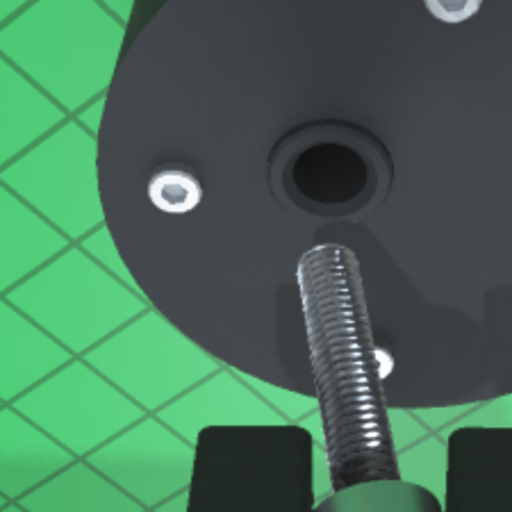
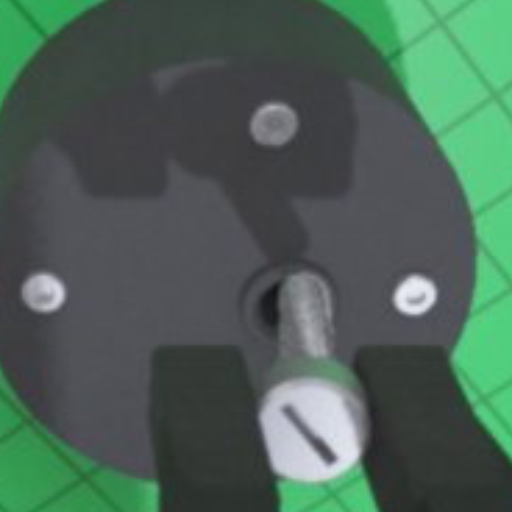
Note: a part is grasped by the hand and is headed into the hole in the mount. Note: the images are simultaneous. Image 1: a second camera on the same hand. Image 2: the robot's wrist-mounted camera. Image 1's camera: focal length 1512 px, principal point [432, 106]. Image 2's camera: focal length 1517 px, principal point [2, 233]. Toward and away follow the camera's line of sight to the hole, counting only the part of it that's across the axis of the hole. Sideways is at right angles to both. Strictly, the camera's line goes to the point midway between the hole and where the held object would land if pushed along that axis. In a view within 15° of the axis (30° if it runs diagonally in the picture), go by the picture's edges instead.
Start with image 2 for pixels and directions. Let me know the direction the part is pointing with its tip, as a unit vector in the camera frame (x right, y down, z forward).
[0.17, -0.34, 0.92]

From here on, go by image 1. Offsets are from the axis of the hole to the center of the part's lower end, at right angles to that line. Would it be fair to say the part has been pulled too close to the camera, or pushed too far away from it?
pushed

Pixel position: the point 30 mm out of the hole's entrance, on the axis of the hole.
[315, 401]

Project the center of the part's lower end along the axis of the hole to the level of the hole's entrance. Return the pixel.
[329, 223]

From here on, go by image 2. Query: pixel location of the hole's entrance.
[290, 309]

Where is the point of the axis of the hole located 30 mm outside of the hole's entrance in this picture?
[338, 453]

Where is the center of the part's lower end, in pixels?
[303, 295]

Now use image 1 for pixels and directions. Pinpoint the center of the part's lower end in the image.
[327, 263]

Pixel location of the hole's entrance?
[329, 179]

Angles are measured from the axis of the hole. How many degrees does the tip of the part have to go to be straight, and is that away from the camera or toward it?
6.5°, away from the camera

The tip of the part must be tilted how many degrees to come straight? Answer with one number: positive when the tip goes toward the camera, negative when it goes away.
-6.5°

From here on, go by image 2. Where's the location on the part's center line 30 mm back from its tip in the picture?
[309, 410]

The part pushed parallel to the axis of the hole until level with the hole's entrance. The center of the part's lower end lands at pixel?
[295, 271]

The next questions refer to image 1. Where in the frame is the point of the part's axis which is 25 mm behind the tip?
[365, 479]

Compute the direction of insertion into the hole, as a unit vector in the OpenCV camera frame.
[-0.02, -0.56, 0.83]

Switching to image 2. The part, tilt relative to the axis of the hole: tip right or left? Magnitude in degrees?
right, 6.4 degrees
